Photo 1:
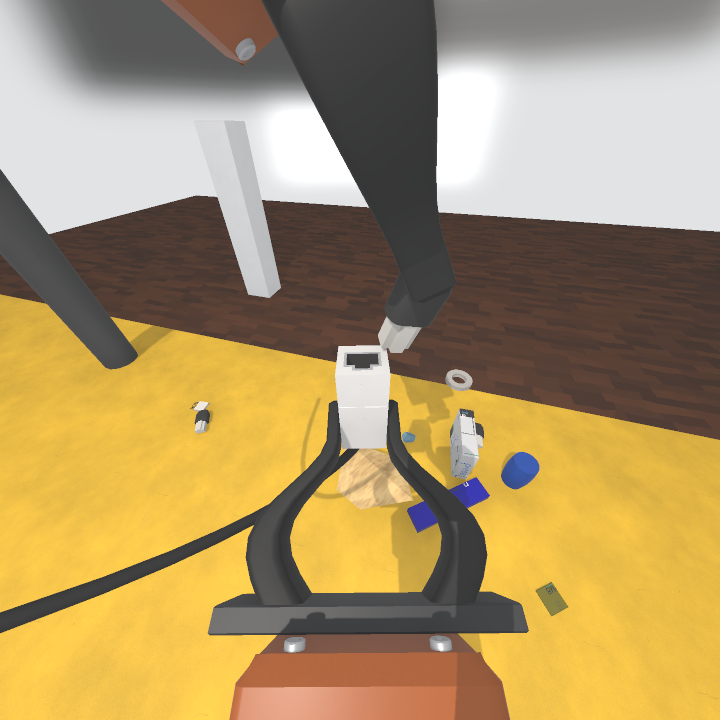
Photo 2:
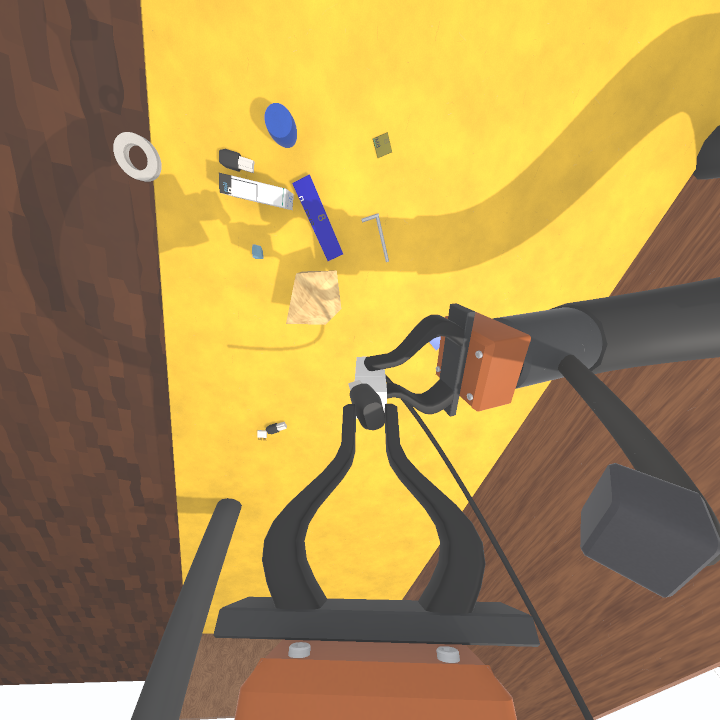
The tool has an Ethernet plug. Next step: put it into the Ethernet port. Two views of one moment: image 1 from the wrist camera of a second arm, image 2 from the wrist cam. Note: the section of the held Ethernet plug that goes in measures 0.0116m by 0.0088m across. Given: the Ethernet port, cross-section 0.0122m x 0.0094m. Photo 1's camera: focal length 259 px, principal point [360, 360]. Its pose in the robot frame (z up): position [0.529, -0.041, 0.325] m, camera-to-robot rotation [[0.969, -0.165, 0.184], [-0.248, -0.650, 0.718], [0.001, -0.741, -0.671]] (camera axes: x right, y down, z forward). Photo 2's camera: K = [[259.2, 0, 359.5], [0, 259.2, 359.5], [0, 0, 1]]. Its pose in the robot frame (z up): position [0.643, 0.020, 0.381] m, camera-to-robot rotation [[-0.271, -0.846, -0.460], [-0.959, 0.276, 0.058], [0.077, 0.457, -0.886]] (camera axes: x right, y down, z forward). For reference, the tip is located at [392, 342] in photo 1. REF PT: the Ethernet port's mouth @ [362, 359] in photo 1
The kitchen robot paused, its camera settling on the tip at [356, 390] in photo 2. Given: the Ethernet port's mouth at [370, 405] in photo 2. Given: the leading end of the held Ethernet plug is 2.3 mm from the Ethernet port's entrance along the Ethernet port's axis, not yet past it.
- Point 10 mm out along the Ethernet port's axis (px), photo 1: [362, 336]
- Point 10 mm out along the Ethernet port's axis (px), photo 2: [370, 416]
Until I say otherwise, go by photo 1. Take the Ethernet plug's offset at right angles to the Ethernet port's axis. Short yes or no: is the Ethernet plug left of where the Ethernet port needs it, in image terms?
No
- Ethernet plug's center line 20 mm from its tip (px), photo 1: [413, 304]
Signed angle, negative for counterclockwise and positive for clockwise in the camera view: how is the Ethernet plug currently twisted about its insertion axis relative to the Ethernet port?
-11°
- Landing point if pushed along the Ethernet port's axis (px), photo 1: [392, 347]
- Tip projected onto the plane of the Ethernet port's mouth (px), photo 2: [356, 388]
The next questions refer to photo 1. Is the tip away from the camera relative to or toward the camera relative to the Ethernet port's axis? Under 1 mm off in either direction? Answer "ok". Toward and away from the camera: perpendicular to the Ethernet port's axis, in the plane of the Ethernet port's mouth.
Away
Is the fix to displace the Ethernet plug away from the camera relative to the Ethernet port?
No
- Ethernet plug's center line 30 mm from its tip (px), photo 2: [370, 411]
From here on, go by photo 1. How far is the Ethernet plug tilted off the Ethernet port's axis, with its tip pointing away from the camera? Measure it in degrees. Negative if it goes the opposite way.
15
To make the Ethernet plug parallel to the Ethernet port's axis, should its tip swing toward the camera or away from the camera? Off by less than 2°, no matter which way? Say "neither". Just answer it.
Toward
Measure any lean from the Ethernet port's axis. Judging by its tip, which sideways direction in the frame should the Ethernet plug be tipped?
Right
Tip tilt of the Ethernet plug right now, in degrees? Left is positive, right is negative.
+17°
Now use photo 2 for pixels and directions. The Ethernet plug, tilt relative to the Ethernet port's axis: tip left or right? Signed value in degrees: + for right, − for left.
-15
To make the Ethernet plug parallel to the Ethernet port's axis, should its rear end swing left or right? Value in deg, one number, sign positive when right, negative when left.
-15
